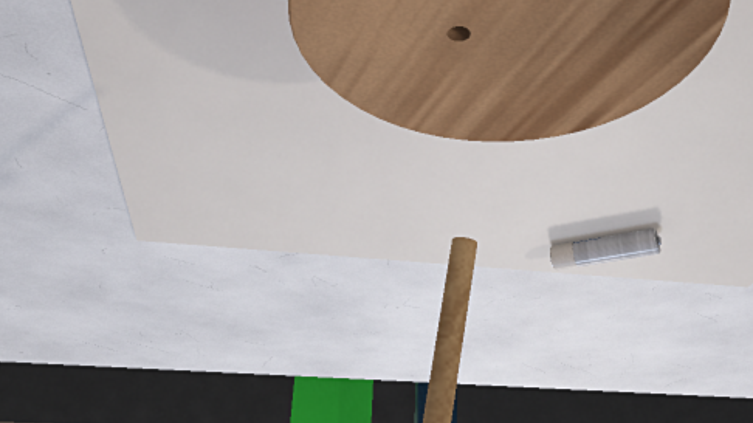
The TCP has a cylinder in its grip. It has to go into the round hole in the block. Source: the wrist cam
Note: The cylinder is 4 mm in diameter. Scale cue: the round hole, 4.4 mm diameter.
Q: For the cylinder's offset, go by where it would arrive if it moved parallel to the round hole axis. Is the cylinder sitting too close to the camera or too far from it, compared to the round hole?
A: Too close
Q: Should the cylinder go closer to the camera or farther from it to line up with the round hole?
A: Farther
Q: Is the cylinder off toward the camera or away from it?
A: toward
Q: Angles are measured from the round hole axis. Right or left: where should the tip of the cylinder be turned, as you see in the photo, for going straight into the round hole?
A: left
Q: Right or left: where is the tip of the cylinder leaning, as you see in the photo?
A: right
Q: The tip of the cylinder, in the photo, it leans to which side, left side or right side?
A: right
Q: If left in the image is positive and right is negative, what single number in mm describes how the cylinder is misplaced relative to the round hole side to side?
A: -1 mm
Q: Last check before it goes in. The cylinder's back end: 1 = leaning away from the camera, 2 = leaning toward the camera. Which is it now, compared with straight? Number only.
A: 1
